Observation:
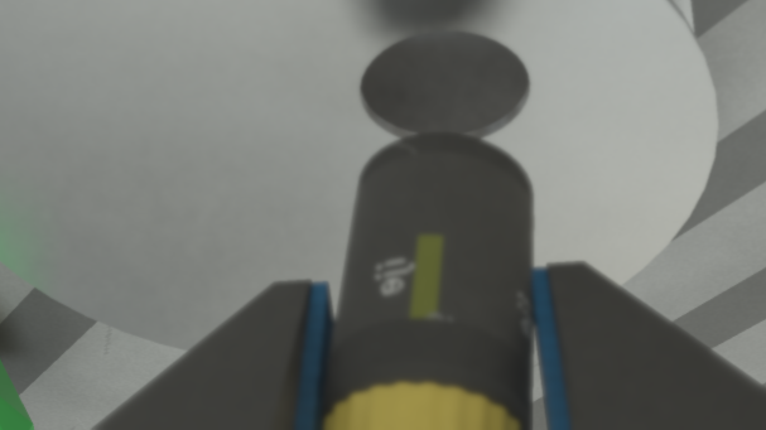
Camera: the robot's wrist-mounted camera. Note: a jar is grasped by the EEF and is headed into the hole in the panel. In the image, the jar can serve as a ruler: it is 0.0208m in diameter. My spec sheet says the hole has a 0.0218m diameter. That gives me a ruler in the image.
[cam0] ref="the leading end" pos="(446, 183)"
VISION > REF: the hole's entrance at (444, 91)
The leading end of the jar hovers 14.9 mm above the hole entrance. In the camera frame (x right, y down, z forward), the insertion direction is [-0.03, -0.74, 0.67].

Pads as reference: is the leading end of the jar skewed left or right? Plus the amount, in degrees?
5° right
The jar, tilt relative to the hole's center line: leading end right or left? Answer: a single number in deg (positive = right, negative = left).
6
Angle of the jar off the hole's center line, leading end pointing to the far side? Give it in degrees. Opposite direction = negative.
7
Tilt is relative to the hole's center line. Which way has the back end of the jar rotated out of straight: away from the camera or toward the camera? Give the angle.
Toward the camera, 7°
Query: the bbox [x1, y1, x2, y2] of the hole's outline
[359, 30, 530, 144]
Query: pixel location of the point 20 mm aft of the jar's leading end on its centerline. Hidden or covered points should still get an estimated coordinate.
(434, 319)
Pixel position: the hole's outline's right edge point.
(530, 86)
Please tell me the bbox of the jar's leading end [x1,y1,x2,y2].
[376, 132, 516, 230]
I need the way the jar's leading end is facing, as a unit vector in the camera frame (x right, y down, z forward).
[0.08, -0.66, 0.75]
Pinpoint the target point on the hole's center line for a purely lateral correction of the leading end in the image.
(450, 184)
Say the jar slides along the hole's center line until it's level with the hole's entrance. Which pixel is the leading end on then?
(441, 90)
